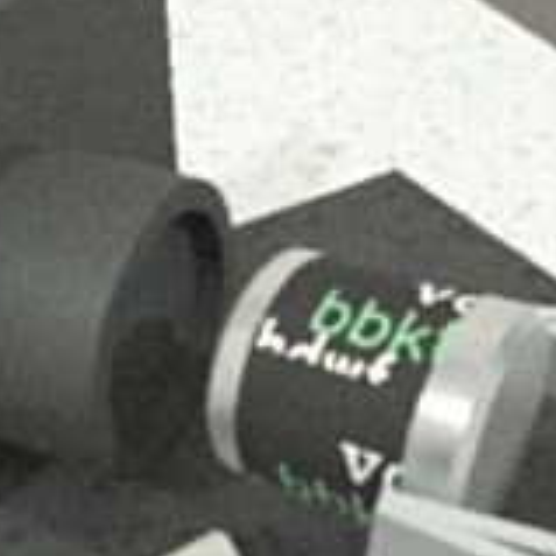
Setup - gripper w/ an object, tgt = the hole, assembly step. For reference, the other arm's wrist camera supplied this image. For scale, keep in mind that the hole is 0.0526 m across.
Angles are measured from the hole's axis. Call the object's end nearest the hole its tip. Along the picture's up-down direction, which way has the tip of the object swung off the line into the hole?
Upward
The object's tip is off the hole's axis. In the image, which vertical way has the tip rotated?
Up
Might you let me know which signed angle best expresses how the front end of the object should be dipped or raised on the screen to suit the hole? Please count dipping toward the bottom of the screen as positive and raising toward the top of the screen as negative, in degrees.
+2°
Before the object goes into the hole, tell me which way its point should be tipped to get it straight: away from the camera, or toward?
Toward
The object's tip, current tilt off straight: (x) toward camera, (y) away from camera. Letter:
y
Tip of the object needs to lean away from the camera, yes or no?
No
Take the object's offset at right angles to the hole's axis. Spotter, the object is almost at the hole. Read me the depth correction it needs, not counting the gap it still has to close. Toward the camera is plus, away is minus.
-9 mm
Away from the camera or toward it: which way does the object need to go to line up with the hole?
away
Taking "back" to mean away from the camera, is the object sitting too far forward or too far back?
too far forward
